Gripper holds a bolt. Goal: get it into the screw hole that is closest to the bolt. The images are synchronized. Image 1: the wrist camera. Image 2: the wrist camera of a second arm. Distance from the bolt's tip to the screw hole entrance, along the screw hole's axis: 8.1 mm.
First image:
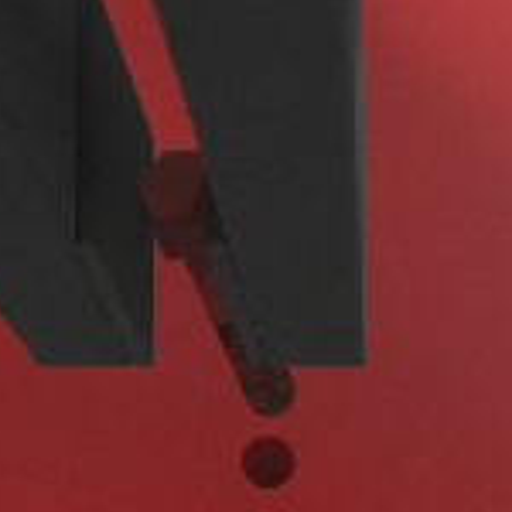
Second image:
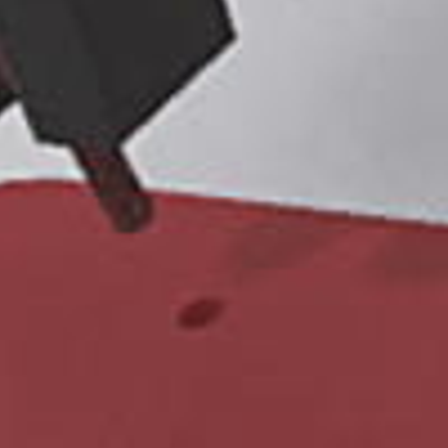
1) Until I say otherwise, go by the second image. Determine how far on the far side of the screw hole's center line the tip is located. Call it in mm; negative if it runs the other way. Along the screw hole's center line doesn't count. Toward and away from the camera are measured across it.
0.4
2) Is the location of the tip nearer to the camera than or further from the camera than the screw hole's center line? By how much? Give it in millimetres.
0.4 mm further
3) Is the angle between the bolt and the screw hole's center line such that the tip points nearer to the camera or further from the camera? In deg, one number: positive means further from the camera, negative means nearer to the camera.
16
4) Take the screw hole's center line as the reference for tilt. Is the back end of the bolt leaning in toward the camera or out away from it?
toward
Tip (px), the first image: (272, 397)
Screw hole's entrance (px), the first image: (268, 462)
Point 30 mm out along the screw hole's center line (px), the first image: (191, 221)
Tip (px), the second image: (134, 217)
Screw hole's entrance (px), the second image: (200, 312)
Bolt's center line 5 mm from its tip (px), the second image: (104, 165)
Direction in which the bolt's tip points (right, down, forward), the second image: [0.30, 0.57, 0.77]
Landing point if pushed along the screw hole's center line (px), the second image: (180, 318)
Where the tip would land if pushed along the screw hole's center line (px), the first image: (288, 451)
